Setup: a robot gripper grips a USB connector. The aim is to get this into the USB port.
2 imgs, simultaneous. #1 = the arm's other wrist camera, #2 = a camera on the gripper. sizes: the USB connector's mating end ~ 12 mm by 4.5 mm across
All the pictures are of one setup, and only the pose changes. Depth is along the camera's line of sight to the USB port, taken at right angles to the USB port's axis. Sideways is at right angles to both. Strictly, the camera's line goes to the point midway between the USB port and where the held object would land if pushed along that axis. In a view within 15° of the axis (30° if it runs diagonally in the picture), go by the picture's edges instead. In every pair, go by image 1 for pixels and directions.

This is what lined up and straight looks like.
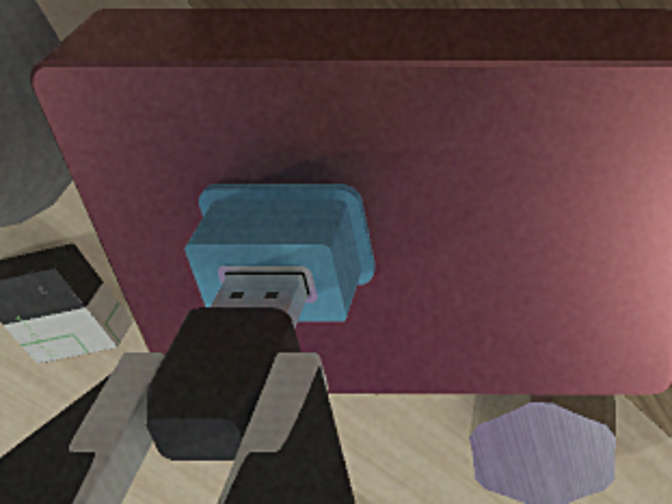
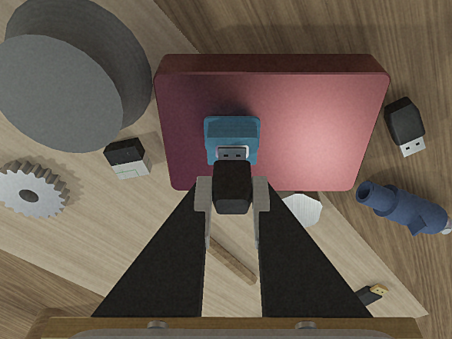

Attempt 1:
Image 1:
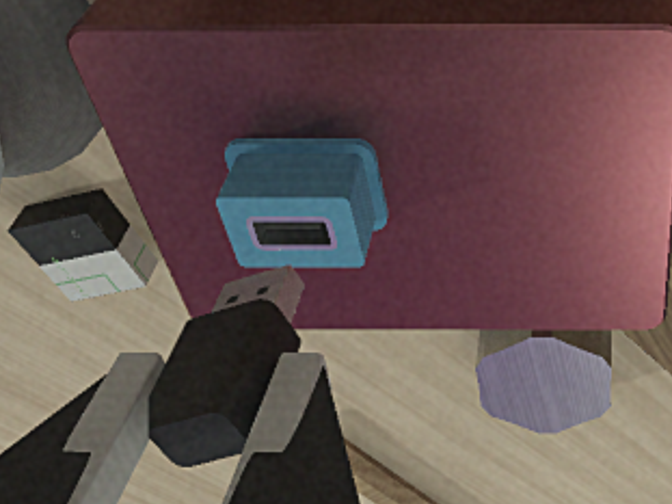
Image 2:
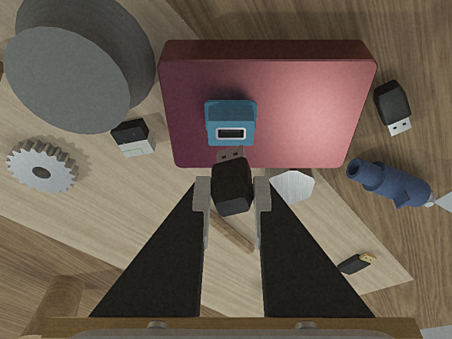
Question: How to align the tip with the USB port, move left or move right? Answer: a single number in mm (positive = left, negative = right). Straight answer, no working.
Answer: -1
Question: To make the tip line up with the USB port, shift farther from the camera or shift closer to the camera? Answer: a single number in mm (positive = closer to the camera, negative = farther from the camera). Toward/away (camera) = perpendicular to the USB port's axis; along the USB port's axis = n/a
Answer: -3
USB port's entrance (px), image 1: (292, 233)
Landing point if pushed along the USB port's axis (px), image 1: (288, 219)
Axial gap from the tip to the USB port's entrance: 17 mm

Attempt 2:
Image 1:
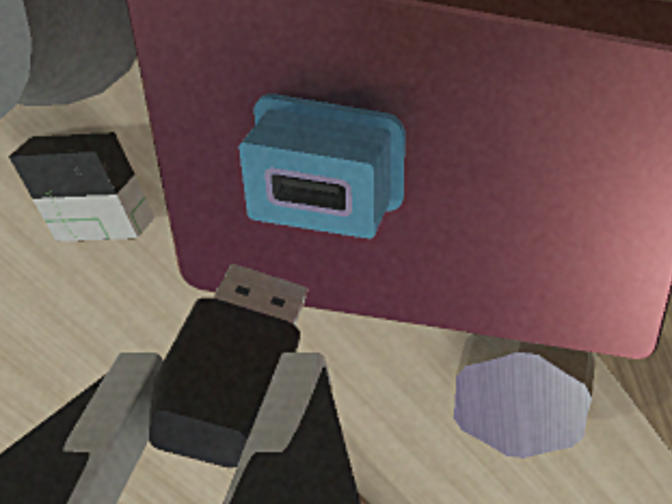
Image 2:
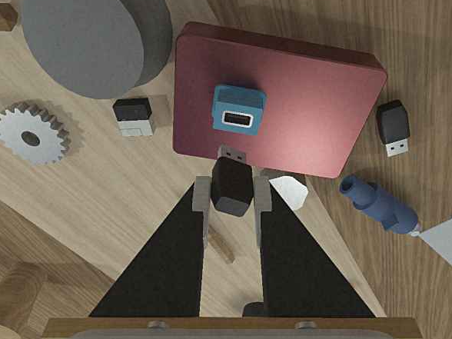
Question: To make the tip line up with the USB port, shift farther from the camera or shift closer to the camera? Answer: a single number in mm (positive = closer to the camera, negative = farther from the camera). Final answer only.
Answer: 5
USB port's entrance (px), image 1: (308, 192)
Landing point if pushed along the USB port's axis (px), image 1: (307, 216)
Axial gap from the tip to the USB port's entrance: 21 mm
